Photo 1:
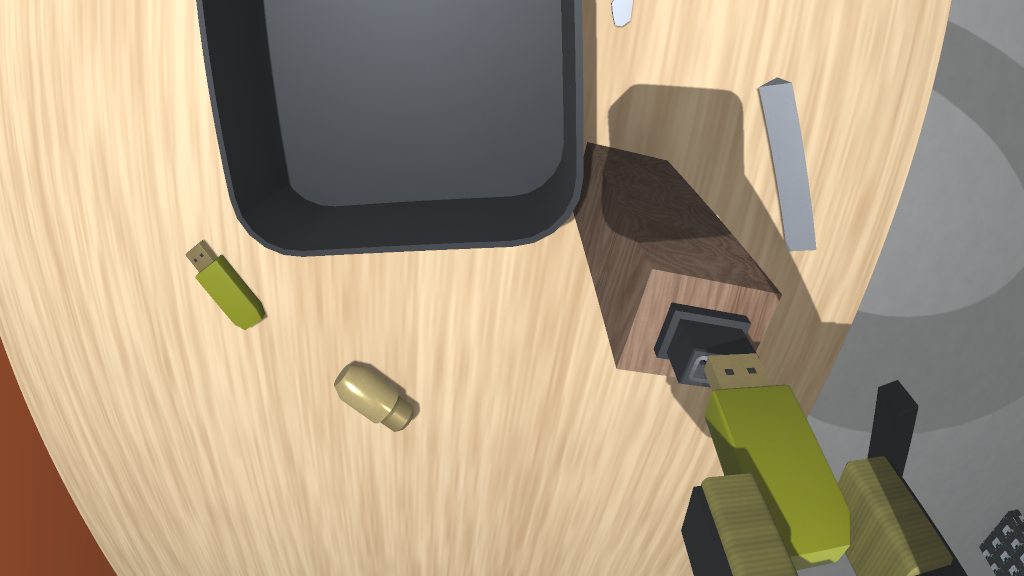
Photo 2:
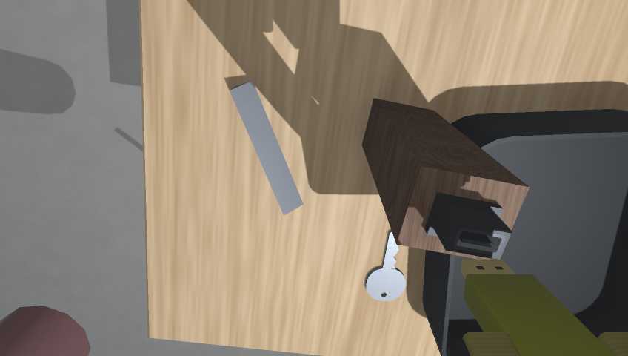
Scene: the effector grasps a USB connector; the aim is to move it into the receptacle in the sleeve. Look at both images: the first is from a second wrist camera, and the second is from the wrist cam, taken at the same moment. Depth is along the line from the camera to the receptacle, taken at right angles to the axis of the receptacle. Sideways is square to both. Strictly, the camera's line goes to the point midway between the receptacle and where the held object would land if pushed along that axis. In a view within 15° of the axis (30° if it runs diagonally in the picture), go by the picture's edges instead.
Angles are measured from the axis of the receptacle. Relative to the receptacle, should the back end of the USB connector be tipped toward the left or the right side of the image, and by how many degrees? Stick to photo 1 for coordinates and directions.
Toward the right side, 3 degrees

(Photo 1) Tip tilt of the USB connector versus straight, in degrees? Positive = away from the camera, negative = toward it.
-5°

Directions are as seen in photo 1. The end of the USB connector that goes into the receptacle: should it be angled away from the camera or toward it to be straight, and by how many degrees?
Away from the camera, 5°

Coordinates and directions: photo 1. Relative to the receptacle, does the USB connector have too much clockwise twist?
No.

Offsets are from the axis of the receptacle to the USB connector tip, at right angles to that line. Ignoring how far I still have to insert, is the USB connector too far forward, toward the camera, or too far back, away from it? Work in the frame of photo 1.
It's too far forward.

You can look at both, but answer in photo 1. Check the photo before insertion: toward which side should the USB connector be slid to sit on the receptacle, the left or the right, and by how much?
The left, 3 mm

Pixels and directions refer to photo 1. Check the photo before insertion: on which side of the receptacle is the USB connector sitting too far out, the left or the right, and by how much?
The right, 3 mm
